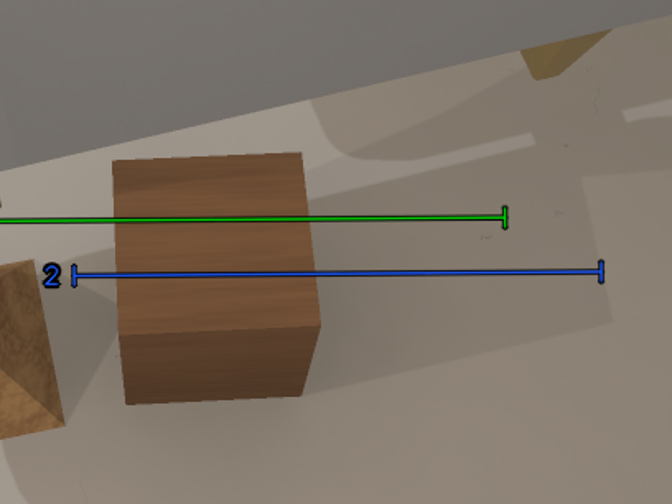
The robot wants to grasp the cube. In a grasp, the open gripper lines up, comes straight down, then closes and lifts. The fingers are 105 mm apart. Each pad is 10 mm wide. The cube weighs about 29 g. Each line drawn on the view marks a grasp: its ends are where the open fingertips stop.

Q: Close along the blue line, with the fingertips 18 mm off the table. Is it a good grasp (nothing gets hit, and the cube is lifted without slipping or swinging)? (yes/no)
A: yes
